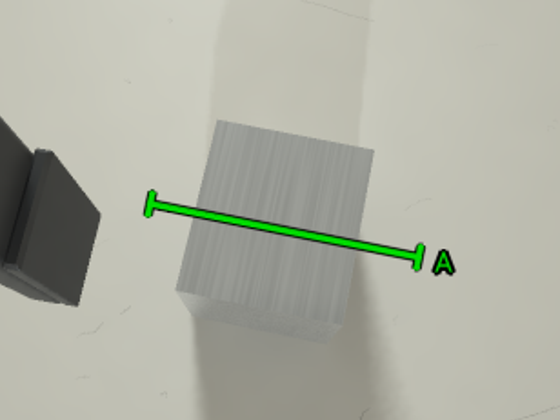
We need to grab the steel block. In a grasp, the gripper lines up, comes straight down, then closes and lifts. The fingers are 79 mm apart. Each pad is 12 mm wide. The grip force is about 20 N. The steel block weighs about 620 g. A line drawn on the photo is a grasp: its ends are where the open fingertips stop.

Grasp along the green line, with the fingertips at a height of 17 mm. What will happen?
It's held firmly, and lifts cleanly.
